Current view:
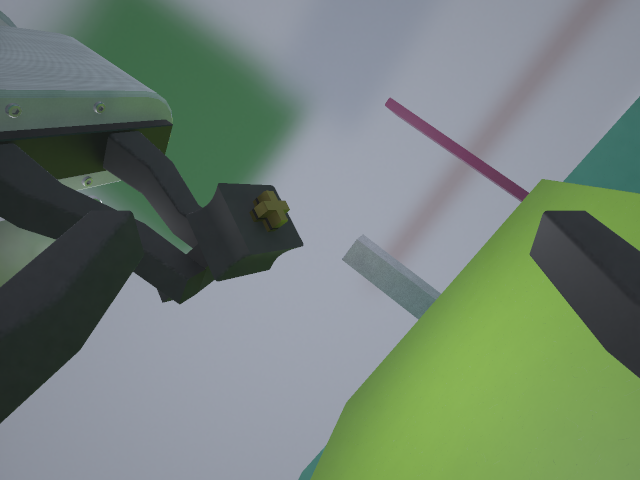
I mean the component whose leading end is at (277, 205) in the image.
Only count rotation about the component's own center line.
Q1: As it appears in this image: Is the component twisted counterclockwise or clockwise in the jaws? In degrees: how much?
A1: clockwise, 15°
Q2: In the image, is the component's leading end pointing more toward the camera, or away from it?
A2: toward
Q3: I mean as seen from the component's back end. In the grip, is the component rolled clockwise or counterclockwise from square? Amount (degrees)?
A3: counterclockwise, 15°
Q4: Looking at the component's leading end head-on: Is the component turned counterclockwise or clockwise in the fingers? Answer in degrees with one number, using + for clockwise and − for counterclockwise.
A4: 15
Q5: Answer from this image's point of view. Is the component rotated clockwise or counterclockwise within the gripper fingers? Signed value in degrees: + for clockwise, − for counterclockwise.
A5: 15
